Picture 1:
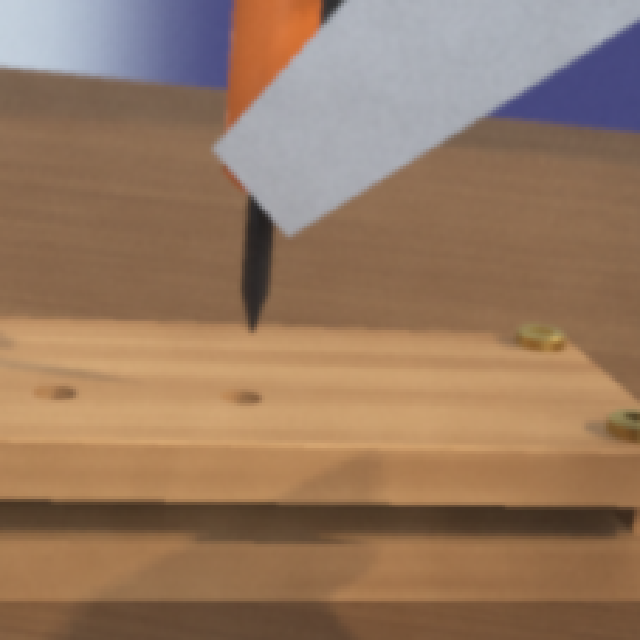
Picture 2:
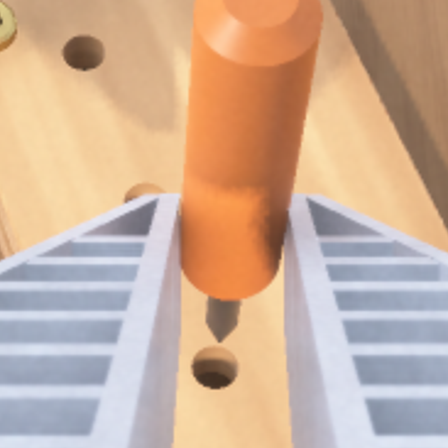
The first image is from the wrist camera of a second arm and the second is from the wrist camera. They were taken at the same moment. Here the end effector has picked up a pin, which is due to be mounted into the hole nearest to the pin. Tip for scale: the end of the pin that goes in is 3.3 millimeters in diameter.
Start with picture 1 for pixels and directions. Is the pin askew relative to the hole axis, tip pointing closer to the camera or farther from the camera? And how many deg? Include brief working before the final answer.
If it were straight, the pin would be seen about 74° from end-on
It's seen about 74° from end-on
Its top leans 74 - 74 = 0°
=> 0 deg
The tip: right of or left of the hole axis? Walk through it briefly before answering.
Tip at [251, 331], hole at [241, 397]
Gap along the axis ≈ 8.1 mm
Pushed straight in, it lands at [246, 398]
Its miss has a component of 5.6 px right
Scale that way ≈ 8.51 px/mm
Offset = 5.6 / 8.51 = 0.7 mm
=> Right
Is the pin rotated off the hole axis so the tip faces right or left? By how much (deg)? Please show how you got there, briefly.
Tip at [251, 331]
30 mm back along its center line: [272, 73]
If it were straight, that would be at [272, 73]
The difference has a component of 0.4 px left
At about 9.0 px/mm, that's 0.4 / 9.0 = 0.0 mm
Its top leans asin(0.0 / 30) = 0° that way
=> 0 deg
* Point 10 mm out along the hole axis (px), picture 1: [247, 315]
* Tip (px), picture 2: [219, 340]
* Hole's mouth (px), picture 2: [215, 367]
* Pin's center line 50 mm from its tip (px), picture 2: [252, 63]
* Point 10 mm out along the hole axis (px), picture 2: [220, 326]
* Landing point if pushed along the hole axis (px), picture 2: [215, 372]
